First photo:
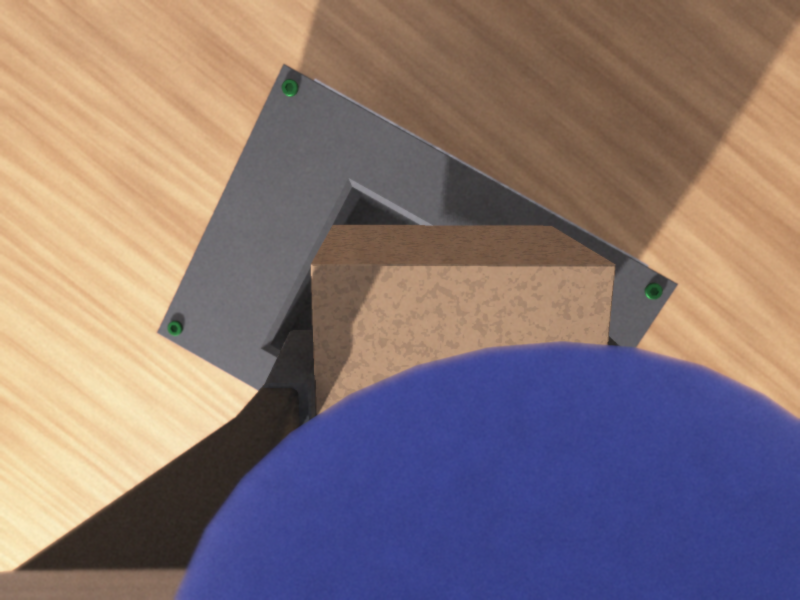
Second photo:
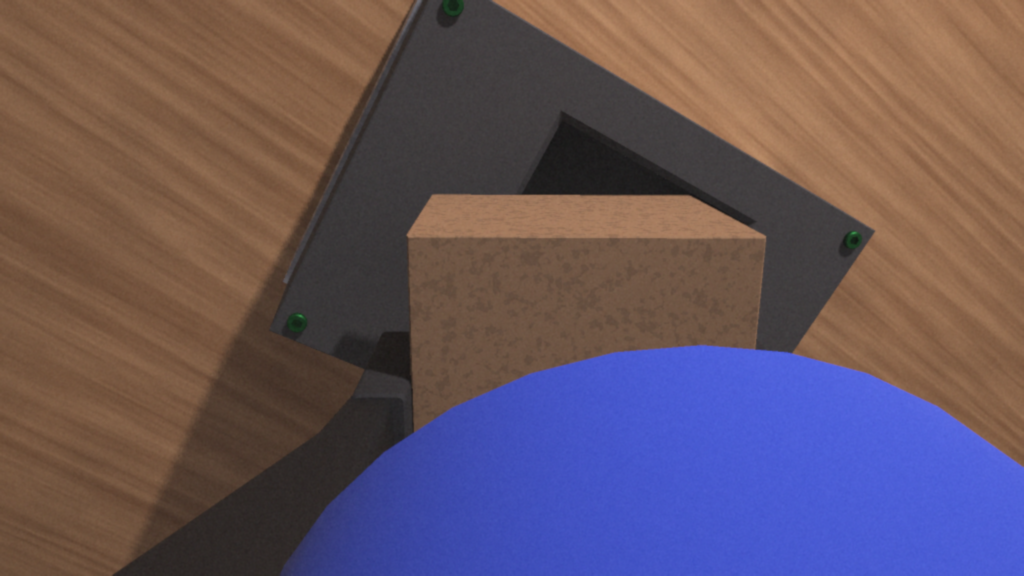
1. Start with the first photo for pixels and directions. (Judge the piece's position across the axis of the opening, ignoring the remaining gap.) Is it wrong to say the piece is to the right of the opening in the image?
No
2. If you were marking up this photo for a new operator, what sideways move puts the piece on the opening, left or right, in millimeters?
Left, 17.9 mm
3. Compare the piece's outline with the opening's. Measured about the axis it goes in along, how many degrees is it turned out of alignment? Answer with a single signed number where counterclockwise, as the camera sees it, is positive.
+28.1 degrees
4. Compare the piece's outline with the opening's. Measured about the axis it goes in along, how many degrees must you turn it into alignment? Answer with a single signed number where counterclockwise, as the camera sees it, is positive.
-28.1 degrees
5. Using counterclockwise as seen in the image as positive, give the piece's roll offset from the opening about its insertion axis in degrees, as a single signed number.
28.1
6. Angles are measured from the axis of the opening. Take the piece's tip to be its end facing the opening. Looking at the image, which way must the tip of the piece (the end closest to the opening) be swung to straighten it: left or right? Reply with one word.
right
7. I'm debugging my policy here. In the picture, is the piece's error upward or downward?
Upward
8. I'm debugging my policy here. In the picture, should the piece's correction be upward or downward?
Downward
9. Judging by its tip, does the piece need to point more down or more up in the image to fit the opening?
down
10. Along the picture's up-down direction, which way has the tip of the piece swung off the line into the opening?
Upward
